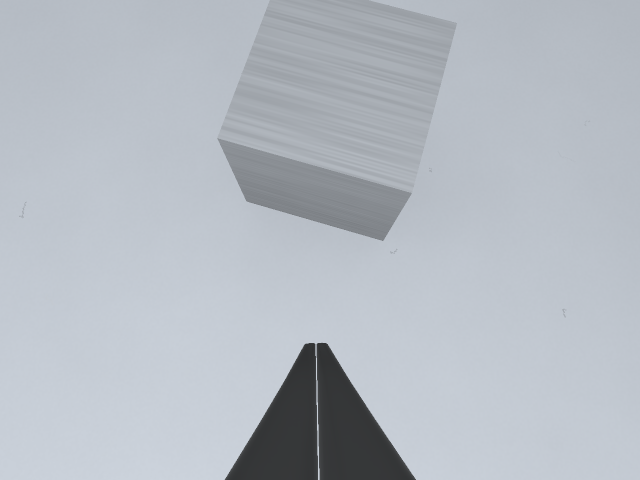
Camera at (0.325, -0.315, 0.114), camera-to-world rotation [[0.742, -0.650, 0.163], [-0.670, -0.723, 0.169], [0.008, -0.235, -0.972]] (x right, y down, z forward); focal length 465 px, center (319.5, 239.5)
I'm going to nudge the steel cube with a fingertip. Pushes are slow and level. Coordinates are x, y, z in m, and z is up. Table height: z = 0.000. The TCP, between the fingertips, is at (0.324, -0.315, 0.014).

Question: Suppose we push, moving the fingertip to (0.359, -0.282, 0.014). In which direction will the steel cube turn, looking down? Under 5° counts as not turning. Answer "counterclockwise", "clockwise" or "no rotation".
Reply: no rotation

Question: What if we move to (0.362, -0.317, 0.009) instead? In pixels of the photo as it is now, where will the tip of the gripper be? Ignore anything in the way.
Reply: (442, 248)
